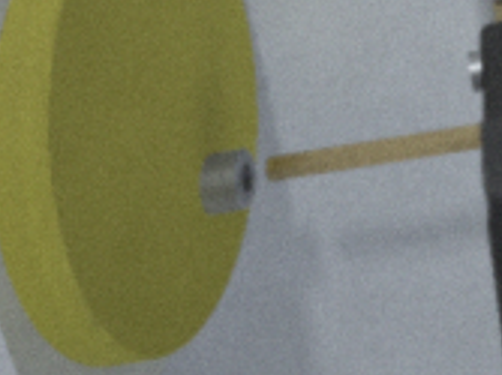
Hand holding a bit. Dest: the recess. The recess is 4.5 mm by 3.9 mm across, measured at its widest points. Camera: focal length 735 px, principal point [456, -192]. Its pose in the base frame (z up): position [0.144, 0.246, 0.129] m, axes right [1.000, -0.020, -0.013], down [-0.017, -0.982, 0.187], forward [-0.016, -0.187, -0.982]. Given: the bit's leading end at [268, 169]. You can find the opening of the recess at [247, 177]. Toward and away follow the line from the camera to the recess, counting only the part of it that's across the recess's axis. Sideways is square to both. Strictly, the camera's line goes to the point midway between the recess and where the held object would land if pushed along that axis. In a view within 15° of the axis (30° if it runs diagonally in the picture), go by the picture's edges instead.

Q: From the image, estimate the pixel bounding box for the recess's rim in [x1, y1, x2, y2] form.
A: [242, 162, 252, 193]
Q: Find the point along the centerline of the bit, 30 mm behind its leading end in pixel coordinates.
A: [466, 137]
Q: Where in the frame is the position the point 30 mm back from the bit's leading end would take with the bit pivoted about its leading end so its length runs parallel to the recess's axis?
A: [465, 136]
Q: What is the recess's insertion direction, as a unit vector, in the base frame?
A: [-0.99, -0.17, 0.00]
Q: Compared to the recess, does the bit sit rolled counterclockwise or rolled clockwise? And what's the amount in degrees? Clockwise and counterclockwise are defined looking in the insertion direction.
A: Unclear from this view: probably between 4 deg clockwise and 47 deg counterclockwise. A closer look or another angle would help.
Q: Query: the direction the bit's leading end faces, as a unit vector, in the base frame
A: [-0.99, -0.16, 0.00]
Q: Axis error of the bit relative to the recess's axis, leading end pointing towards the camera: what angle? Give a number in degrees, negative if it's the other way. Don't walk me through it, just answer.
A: 0
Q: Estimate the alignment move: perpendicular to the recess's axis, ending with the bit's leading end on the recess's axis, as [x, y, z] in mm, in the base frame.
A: [0.1, -0.7, 0.3]
